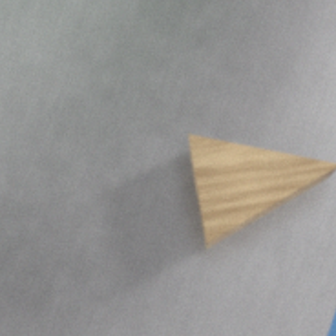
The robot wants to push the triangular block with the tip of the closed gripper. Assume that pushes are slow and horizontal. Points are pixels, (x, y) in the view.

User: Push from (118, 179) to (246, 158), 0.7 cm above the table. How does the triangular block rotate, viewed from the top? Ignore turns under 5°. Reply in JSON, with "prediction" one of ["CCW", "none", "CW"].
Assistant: {"prediction": "CW"}
